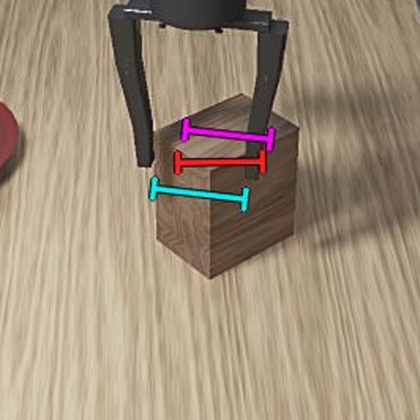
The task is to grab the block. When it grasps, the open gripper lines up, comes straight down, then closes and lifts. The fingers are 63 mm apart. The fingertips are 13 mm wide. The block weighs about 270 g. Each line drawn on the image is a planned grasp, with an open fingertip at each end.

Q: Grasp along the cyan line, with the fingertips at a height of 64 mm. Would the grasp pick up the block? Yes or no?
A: No
